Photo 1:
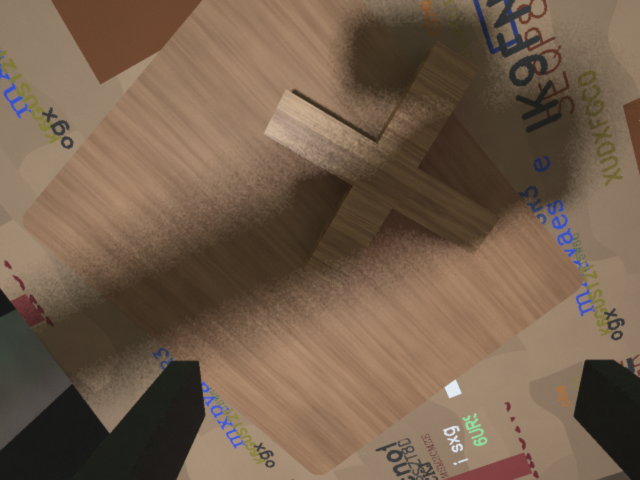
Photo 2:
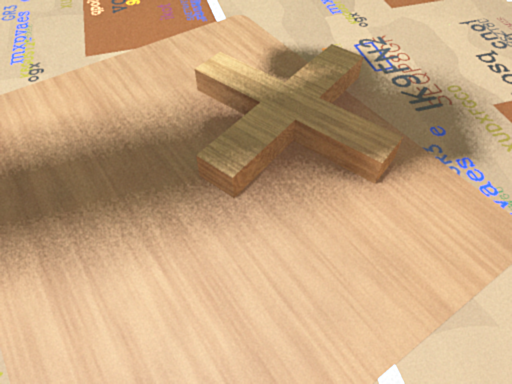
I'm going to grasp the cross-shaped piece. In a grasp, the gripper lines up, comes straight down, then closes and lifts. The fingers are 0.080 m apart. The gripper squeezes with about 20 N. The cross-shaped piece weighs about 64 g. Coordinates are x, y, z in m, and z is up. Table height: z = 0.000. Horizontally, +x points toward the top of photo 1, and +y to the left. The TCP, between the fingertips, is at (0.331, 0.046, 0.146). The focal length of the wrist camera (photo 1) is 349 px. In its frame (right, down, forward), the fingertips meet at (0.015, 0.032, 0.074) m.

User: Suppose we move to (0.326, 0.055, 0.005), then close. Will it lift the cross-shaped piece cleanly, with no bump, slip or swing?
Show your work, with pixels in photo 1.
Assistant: Open fingertips: (269, 240) and (400, 238)
Their height above the table: 0.005 m
Way in: clear.
The fingers overlap it by 0.012 m from their tips.
Width at the pads: 0.038 m
Once gripped, the pads press on it about 5° from head-on.
Weight: about 64 g
Center of mass: (382, 175), 0.044 m horizontally from the middle of where it's gripped
The pads can hold that.
Answer: Yes.
